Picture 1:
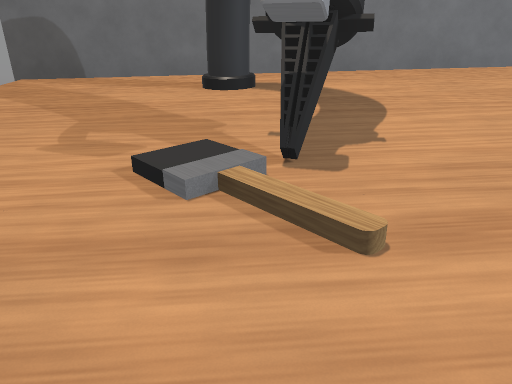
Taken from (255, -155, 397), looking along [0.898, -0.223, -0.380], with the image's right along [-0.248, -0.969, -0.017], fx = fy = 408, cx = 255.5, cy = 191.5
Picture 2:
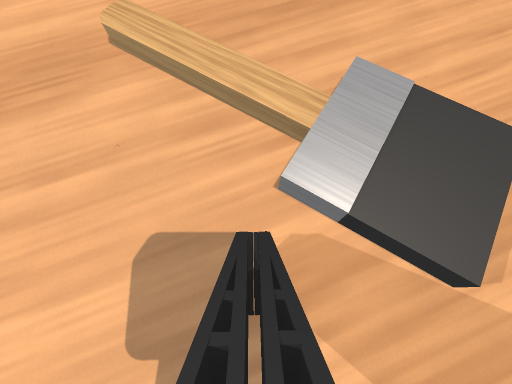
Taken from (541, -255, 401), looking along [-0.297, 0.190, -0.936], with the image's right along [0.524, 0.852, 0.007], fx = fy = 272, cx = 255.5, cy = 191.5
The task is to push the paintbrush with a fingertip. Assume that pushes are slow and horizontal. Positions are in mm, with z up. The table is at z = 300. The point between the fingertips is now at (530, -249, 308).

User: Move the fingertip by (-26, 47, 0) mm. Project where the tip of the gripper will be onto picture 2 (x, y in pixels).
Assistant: (319, 134)

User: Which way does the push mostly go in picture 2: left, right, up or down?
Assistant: up

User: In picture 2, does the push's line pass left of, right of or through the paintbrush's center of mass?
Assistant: Through it

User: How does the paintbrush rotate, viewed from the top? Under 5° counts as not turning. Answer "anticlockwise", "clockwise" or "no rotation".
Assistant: no rotation

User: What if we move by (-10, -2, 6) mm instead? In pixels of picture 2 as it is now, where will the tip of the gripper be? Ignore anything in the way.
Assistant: (230, 226)

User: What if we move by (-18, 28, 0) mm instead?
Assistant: (291, 171)
